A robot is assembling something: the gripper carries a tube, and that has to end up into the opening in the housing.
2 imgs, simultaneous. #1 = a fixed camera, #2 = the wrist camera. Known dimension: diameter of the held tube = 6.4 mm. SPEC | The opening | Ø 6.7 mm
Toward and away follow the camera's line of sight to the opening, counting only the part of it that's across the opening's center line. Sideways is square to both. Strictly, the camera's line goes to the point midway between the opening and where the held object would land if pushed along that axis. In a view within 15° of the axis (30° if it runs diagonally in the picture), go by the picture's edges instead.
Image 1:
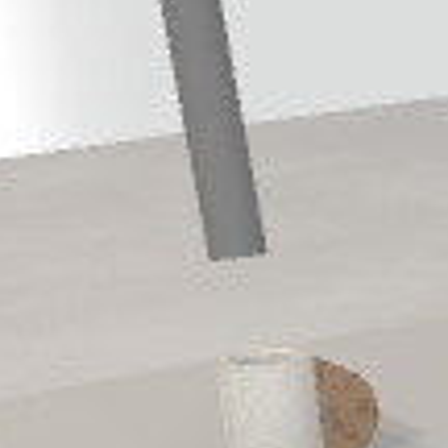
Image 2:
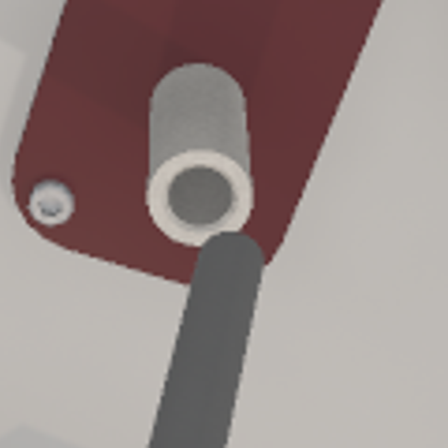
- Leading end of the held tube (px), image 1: [238, 257]
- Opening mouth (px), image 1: [263, 356]
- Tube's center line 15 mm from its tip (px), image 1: [214, 125]
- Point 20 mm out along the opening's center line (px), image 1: [240, 187]
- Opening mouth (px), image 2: [200, 198]
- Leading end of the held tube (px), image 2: [231, 259]
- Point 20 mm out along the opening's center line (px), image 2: [202, 290]
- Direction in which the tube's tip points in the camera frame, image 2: [0.15, -0.57, 0.81]
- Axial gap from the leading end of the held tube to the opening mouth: 12 mm
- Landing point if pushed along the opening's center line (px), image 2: [228, 204]
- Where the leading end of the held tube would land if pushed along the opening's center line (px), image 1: [253, 362]

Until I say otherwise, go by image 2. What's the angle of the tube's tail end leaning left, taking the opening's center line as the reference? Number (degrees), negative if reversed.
8.7

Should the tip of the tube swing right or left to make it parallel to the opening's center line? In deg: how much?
8.7° left

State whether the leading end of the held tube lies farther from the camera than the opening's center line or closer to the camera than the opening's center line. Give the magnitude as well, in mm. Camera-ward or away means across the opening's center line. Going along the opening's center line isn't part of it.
1 mm farther

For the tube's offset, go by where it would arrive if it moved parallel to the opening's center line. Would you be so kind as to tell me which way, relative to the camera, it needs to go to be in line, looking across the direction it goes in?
Toward the camera

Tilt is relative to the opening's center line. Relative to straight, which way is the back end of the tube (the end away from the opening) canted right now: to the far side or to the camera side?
Far side

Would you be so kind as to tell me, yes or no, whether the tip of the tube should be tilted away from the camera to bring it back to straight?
Yes
